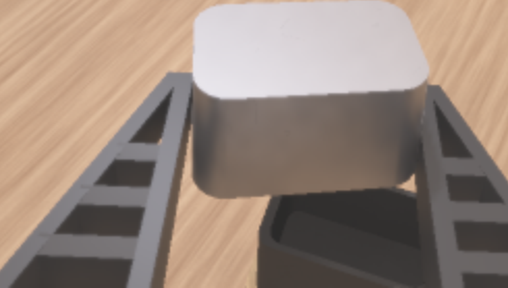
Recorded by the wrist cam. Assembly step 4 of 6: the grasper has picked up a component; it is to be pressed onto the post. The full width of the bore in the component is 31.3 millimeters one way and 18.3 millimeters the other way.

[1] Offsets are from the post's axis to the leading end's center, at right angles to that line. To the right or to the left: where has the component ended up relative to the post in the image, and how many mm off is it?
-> To the left, 10 mm

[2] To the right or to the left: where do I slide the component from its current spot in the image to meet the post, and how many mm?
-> To the right, 10 mm

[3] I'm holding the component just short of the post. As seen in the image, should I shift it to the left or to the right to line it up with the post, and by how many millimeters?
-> To the right, 10 mm

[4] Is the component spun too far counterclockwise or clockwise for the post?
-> Counterclockwise

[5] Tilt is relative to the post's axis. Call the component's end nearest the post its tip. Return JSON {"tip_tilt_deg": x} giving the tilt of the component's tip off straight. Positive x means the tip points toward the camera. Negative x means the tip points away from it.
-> {"tip_tilt_deg": 10.6}

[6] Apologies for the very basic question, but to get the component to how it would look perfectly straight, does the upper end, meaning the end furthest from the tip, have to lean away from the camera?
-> No

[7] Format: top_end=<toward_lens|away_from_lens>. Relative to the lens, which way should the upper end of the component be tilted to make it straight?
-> top_end=toward_lens

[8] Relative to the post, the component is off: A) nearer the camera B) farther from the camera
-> B

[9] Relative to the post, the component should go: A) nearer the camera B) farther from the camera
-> A

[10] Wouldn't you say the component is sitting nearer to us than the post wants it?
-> No

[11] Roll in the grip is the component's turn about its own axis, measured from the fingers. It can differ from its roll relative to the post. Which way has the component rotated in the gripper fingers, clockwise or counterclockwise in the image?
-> Counterclockwise
